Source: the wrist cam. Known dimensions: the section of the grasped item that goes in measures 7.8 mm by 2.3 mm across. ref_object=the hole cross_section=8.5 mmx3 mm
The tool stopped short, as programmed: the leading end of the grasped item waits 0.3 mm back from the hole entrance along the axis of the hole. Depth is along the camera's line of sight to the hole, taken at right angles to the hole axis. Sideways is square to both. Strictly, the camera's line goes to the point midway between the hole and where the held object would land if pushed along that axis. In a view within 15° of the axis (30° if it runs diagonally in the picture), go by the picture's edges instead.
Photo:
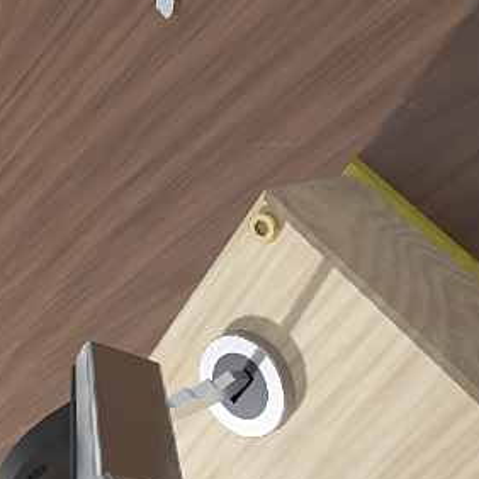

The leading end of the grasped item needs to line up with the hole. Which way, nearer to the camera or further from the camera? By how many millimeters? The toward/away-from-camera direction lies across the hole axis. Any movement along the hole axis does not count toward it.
Further, 2.4 mm
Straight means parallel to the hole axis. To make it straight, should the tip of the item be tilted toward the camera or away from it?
The tip should be tilted 5° away from the camera.
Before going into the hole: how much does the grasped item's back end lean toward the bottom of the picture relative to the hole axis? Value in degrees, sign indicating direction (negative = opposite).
-3
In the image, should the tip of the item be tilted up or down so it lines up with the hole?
up
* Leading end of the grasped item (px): (244, 377)
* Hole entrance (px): (239, 385)
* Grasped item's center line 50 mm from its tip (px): (48, 457)
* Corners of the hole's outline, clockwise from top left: (244, 367), (254, 378), (234, 404), (224, 392)
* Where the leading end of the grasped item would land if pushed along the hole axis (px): (244, 377)
